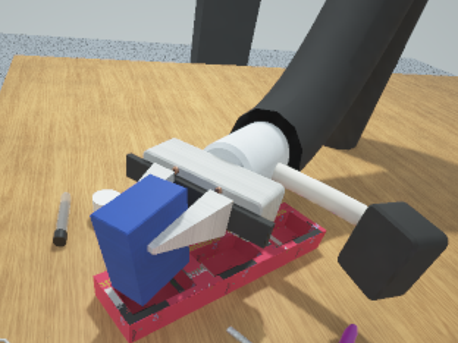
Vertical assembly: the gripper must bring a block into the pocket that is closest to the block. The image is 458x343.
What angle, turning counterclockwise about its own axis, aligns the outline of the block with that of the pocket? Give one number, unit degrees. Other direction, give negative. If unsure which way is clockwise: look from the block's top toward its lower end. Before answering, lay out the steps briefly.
Across its lower end, its midline runs from (127, 296) to (173, 255)
Matched to the pocket, that would run from (121, 290) to (179, 259)
So it's rolled about 16° counterclockwise
Final answer: -16
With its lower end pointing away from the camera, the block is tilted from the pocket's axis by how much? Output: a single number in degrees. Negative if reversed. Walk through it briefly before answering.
If it were straight, the block would be seen about 45° from end-on
It's seen about 43° from end-on
Its top leans 45 - 43 = 2° towards the camera, so its lower end points away from the camera
Final answer: 2
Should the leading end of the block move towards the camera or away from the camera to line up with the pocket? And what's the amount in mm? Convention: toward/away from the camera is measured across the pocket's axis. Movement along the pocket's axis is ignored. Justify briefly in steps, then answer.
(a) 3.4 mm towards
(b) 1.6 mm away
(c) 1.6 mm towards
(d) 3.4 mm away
Lower end at (151, 274), pocket at (154, 284)
Gap along the axis ≈ 6.3 mm
Pushed straight in, it lands at (151, 281)
Its miss has a component of 3.6 px away from the camera
Scale that way ≈ 1.07 px/mm
Offset = 3.6 / 1.07 = 3.4 mm
Final answer: a
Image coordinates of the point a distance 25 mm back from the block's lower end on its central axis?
(147, 247)
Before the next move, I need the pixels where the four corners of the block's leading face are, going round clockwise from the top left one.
(113, 287), (159, 247), (188, 262), (142, 305)
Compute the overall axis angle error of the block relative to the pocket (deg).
9
